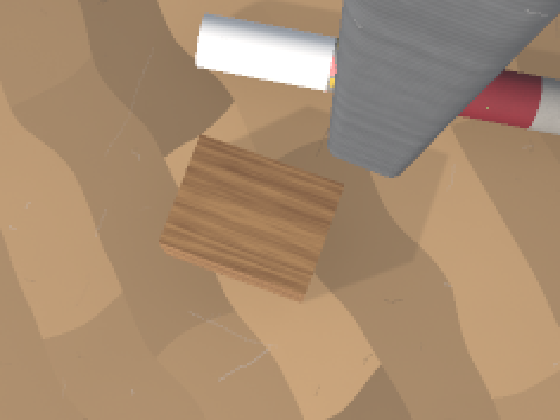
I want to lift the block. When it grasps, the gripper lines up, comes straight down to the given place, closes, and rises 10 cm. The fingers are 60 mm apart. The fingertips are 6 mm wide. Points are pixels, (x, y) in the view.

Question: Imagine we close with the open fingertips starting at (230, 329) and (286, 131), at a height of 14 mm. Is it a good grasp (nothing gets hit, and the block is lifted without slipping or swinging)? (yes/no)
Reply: yes
